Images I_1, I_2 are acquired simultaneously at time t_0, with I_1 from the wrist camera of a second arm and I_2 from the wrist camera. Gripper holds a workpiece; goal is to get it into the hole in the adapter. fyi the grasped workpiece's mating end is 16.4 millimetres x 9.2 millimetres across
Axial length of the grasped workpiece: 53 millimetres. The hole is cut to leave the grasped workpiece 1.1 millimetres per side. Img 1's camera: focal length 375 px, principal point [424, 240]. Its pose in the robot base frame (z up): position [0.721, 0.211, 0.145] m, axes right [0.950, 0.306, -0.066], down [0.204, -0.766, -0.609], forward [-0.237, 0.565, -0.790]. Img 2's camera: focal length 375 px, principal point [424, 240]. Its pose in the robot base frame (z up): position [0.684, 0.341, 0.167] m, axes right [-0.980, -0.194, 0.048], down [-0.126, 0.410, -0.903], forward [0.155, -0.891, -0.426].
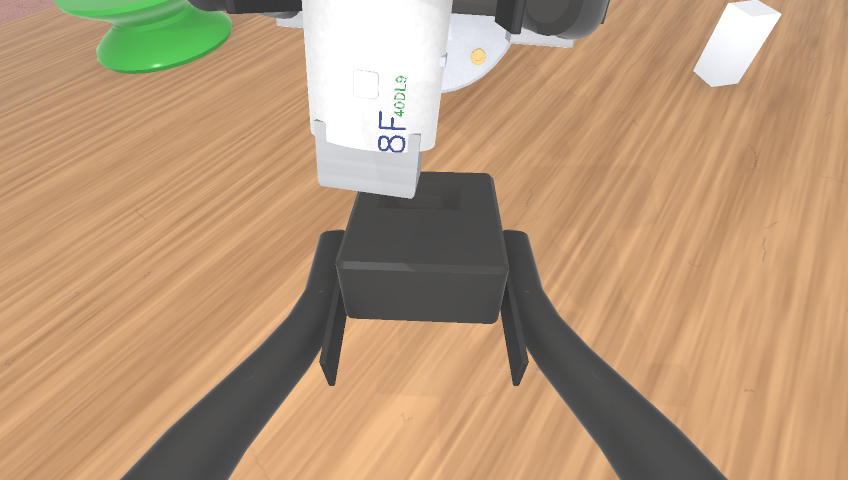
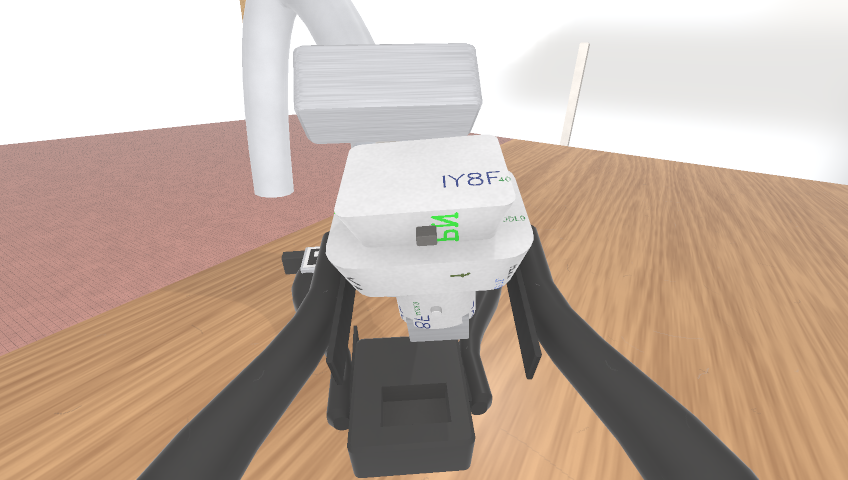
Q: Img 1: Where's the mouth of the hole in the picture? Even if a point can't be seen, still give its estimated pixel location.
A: [420, 194]
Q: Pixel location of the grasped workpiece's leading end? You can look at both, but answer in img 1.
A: [371, 181]
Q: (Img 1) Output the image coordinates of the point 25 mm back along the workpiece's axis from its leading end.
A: [376, 20]
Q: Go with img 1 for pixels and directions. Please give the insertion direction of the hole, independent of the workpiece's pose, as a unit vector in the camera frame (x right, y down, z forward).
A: [0.00, 0.76, 0.65]
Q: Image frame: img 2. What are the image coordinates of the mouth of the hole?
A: [415, 403]
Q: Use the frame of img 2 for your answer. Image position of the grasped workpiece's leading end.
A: [439, 327]
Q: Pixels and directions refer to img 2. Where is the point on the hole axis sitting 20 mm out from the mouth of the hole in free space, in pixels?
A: [414, 359]
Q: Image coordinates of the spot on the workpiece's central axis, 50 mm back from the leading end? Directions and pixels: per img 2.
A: [424, 184]
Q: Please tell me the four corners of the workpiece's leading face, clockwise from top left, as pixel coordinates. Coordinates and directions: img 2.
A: [412, 316], [464, 312], [467, 338], [412, 341]
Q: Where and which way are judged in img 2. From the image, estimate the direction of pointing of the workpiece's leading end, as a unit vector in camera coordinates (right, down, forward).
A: [0.09, 0.72, 0.69]
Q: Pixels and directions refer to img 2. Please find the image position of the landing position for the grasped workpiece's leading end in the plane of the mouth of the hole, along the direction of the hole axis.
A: [437, 354]
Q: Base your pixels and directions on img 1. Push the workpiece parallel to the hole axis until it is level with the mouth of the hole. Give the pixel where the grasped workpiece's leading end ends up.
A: [377, 236]
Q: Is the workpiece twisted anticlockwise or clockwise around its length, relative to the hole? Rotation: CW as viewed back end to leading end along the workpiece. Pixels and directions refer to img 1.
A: clockwise
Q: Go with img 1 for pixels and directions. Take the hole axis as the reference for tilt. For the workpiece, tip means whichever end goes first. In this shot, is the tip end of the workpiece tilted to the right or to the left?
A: It's tilted to the left.
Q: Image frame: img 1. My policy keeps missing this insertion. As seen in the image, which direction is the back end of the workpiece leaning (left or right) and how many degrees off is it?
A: Right, 6 degrees
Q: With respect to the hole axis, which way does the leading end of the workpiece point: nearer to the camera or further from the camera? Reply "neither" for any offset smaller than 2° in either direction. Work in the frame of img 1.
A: nearer
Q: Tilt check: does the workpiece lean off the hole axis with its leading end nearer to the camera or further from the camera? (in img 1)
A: nearer
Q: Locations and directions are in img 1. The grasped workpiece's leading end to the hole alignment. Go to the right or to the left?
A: right
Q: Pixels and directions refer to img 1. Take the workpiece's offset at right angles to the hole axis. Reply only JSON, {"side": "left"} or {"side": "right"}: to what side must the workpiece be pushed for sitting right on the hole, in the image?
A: {"side": "right"}
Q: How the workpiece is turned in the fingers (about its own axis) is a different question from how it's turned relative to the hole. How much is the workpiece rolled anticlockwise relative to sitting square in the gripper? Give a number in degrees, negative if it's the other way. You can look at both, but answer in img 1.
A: 0
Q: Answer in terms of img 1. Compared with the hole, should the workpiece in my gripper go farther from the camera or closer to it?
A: It should go farther from the camera.
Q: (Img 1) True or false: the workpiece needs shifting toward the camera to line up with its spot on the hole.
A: False
